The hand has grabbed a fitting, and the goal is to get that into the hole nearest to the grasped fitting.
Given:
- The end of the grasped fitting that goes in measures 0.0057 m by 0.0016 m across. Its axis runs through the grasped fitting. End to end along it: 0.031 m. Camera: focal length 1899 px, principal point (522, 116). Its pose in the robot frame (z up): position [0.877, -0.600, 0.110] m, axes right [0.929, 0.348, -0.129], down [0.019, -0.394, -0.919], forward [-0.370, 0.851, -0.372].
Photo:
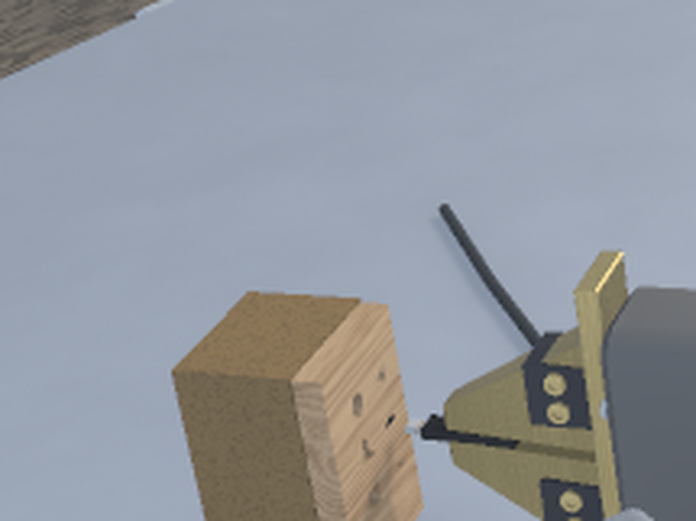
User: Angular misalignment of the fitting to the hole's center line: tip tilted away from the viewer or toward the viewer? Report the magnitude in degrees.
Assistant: Hard to tell from this view: somewhere between 34° toward and 4° away. A closer look or another angle would help.

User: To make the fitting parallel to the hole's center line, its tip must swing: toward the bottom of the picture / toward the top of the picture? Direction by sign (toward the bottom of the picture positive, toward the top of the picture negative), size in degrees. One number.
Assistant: 1

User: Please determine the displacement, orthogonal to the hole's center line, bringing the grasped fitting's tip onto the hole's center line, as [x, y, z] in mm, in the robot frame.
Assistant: [0.0, -0.5, 1.3]

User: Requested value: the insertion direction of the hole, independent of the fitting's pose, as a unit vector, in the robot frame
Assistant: [-1.00, 0.00, 0.00]

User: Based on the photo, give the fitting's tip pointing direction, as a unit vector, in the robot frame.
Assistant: [-1.00, 0.00, 0.02]

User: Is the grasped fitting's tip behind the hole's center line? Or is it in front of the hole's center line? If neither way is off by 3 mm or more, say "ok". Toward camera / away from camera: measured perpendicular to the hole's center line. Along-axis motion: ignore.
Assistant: ok

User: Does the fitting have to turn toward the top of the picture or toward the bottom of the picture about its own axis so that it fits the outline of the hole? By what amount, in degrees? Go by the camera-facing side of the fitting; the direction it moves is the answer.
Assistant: Can't tell exactly from this view: somewhere between 35° up and 32° down. A closer look or another angle would help.

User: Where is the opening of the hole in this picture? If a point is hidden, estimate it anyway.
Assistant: (390, 420)

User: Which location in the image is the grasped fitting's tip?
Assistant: (408, 425)

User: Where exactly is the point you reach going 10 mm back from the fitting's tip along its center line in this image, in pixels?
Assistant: (444, 428)

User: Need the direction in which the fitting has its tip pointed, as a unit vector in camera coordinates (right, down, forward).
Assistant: [-0.93, -0.04, 0.36]

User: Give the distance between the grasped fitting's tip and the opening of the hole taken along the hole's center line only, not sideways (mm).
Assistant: 4.9

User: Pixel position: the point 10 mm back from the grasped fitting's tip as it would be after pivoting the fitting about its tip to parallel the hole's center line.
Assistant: (444, 428)

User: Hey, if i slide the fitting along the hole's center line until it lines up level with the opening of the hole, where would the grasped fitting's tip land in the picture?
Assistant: (391, 423)

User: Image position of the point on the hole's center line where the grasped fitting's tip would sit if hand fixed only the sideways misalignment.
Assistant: (407, 422)
